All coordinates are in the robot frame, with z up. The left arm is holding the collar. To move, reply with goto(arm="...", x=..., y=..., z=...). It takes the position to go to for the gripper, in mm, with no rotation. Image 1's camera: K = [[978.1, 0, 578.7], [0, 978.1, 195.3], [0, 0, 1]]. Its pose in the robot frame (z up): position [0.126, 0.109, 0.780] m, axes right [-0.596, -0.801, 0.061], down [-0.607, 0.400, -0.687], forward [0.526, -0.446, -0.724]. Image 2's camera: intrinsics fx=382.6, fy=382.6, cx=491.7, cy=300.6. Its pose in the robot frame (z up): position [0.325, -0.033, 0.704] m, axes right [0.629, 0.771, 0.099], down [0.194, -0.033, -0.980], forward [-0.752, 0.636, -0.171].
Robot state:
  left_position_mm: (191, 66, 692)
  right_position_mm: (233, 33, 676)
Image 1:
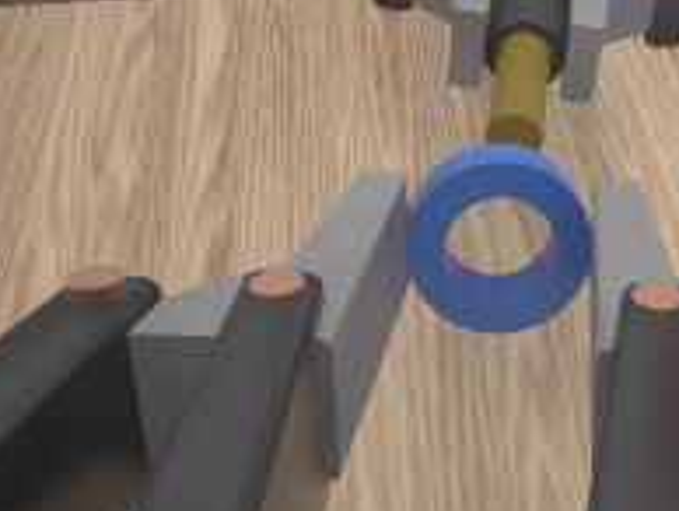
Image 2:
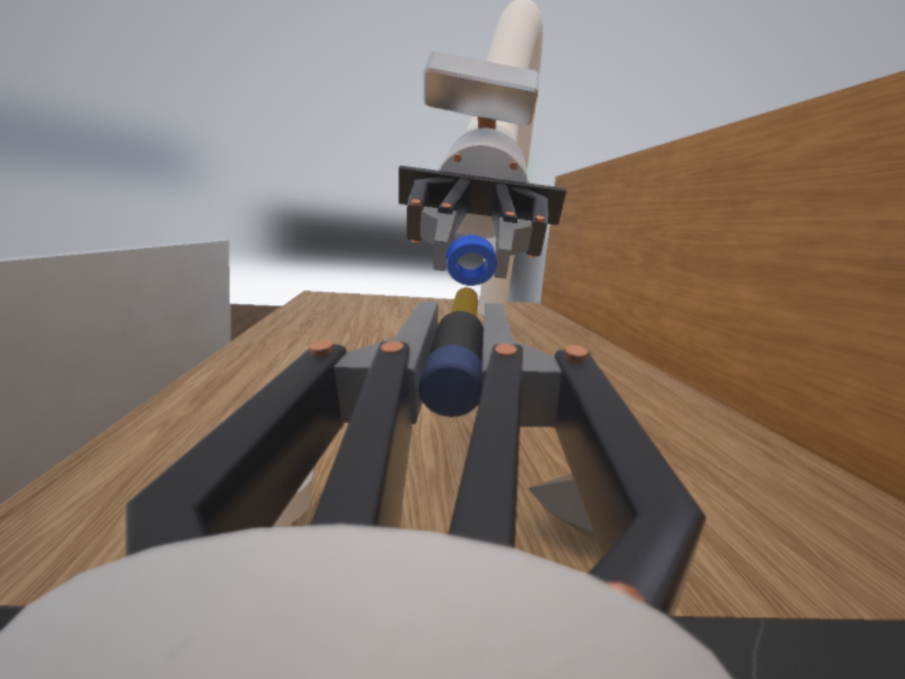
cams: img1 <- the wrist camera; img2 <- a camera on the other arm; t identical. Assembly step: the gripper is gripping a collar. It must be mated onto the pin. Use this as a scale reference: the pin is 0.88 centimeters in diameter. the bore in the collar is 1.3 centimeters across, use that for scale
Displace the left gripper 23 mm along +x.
goto(arm="left", x=214, y=66, z=692)
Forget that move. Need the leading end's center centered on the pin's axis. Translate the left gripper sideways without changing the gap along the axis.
goto(arm="left", x=190, y=66, z=688)
